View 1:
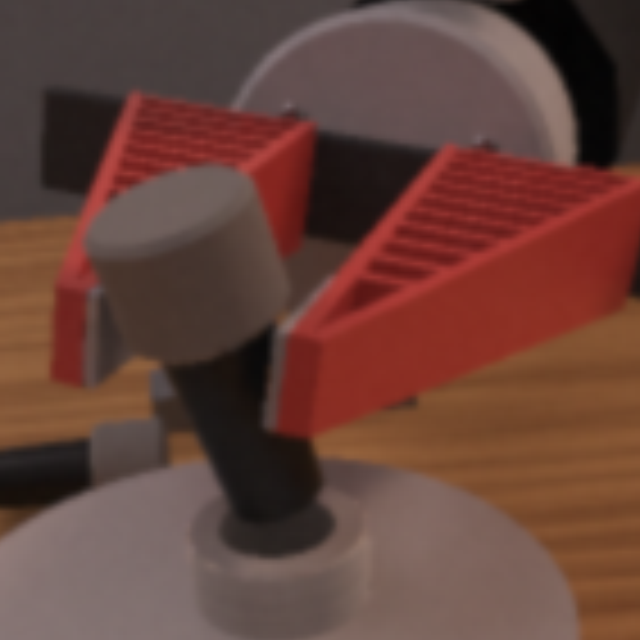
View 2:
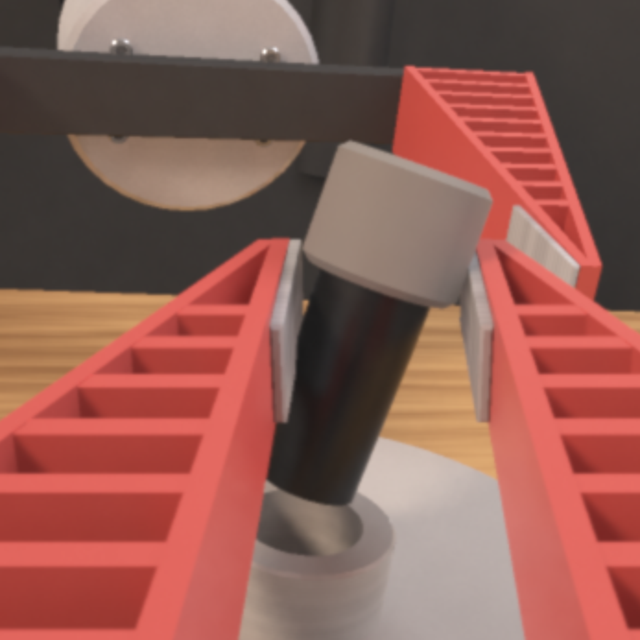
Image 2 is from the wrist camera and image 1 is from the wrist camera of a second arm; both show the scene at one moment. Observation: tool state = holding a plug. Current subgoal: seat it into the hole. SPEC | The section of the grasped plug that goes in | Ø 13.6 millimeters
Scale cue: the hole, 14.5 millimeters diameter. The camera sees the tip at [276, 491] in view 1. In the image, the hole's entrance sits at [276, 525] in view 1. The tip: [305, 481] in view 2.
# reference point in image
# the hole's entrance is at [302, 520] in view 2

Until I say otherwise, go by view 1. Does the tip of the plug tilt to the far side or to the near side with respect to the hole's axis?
Far side
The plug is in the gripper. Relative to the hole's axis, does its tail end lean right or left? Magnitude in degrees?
Left, 13°
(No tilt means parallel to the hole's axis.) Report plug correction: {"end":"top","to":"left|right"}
{"end":"top","to":"right"}
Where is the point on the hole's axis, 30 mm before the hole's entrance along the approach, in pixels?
[257, 299]
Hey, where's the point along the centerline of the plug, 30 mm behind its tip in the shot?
[194, 280]
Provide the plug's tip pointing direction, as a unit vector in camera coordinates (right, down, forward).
[0.30, 0.78, 0.55]
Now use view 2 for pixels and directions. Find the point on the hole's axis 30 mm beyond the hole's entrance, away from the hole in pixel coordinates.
[340, 278]
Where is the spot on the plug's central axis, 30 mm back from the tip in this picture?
[391, 241]
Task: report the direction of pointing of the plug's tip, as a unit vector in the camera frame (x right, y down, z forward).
[-0.34, 0.94, 0.03]
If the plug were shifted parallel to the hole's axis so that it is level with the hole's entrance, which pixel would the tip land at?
[299, 519]
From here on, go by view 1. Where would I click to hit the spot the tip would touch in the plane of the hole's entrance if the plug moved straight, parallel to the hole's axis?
[279, 525]
